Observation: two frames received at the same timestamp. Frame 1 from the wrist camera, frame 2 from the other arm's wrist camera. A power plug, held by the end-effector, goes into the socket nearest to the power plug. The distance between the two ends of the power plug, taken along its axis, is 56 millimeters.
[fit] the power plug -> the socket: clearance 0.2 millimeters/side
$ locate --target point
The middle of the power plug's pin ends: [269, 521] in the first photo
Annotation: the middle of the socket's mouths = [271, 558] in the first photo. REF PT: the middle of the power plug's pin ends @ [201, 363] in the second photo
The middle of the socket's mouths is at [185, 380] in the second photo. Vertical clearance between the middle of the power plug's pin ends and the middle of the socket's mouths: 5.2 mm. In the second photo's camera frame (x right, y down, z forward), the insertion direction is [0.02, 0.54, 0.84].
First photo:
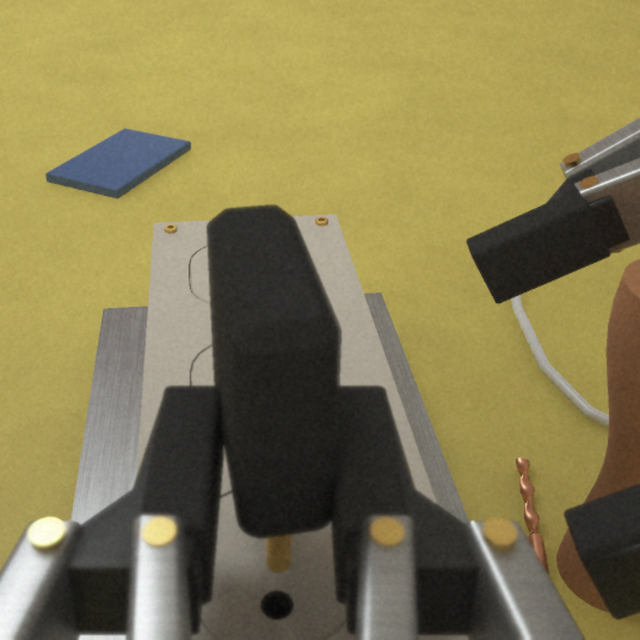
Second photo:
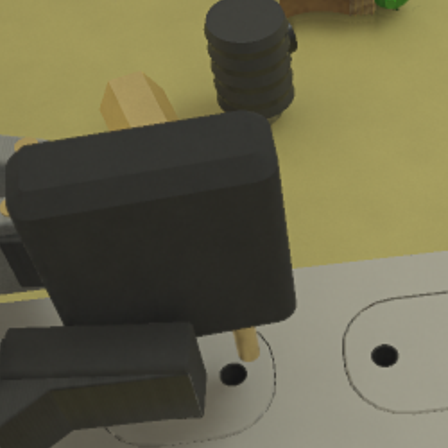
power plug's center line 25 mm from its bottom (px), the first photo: [268, 415]
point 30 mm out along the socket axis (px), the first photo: [270, 432]
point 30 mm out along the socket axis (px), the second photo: [154, 286]
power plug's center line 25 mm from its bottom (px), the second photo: [177, 283]
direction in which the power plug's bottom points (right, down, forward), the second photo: [0.02, 0.54, 0.84]
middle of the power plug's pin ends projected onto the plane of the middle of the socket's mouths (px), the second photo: [205, 377]
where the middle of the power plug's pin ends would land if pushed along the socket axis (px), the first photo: [269, 541]
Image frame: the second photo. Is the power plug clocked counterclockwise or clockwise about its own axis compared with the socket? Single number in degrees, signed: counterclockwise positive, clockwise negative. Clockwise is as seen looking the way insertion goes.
4.5
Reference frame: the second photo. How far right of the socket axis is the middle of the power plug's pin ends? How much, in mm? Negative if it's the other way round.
4
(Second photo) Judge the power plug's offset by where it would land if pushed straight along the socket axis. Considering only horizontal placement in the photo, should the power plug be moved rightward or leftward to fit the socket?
It should be moved leftward.
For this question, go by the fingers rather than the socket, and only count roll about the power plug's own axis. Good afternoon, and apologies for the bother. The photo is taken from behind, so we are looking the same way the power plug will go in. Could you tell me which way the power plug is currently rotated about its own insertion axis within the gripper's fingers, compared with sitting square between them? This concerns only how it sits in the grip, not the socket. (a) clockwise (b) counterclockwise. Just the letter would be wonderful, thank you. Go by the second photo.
b
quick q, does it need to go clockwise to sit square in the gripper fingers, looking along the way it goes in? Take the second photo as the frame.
yes
